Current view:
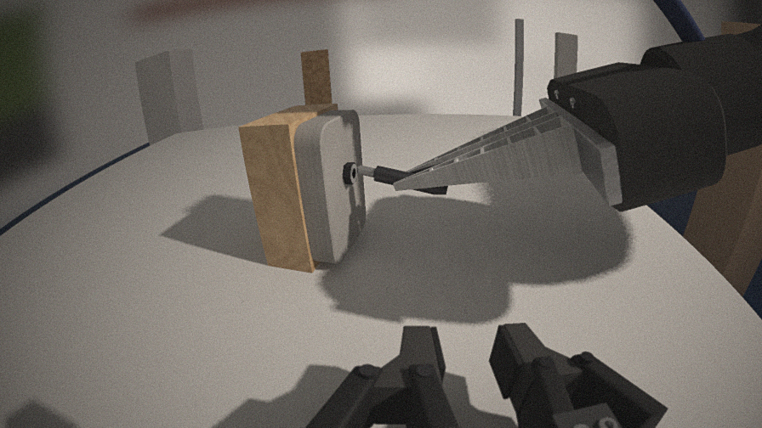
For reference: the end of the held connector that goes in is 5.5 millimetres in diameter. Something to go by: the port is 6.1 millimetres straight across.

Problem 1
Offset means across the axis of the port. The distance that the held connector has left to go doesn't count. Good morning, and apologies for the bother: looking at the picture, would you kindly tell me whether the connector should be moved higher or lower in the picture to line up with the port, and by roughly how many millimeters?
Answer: Lower, by 2.5 mm

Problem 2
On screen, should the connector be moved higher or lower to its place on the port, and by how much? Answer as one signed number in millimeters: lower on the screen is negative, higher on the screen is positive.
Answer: -2.5 mm

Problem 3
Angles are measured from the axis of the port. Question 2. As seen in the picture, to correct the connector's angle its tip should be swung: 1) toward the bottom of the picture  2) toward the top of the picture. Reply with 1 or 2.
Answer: 1

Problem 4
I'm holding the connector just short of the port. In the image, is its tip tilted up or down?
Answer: Up

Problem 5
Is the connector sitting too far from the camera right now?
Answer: Yes

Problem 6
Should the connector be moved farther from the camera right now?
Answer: No
